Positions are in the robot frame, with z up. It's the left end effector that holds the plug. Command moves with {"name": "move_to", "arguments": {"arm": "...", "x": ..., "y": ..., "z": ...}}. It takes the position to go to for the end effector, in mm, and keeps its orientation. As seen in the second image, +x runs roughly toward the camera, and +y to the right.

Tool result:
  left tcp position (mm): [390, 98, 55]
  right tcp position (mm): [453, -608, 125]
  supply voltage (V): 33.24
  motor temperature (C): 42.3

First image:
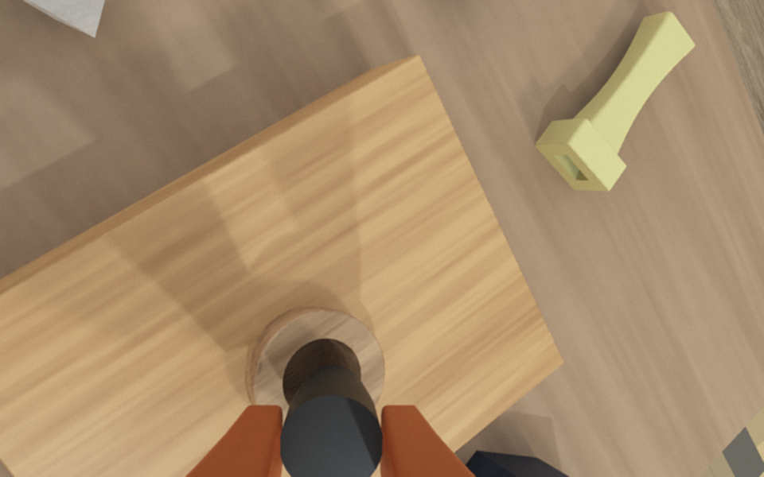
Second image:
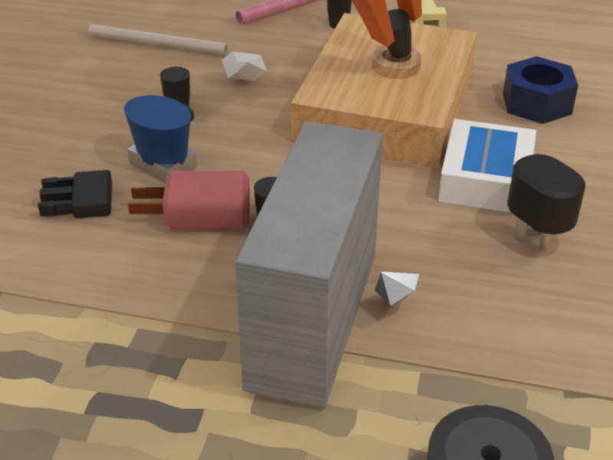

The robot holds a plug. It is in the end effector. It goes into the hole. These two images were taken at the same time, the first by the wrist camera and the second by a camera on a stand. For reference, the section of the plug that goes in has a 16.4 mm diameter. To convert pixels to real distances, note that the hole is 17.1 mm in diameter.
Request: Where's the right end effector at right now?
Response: [453, -608, 125]
